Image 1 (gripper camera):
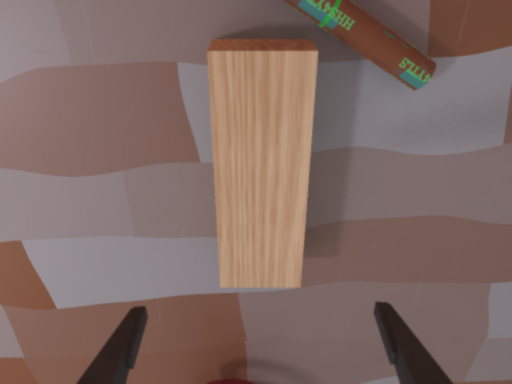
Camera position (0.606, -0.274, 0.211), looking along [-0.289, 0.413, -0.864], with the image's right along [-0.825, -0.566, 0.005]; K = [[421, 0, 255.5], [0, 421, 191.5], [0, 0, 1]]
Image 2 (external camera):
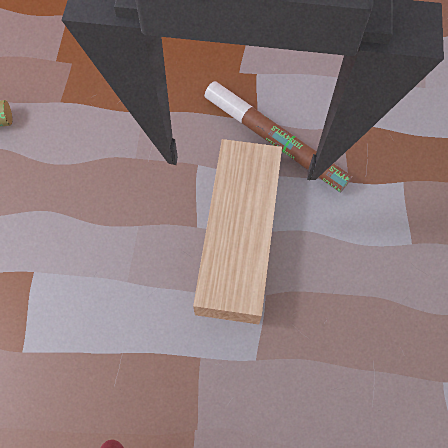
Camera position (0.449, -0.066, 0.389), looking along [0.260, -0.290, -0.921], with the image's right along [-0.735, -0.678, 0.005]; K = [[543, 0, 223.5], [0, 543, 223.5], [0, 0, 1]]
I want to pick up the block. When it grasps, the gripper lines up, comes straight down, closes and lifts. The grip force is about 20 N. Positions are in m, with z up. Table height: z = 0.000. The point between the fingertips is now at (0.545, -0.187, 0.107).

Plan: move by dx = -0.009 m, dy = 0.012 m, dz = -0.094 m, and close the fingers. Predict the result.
It's held firmly, and lifts cleanly.

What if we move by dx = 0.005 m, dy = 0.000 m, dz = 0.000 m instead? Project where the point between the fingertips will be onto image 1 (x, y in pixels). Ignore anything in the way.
(248, 302)

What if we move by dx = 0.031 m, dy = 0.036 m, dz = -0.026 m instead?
(147, 284)

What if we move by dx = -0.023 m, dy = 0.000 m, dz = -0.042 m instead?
(301, 260)

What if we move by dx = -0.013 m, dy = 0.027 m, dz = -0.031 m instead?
(248, 305)
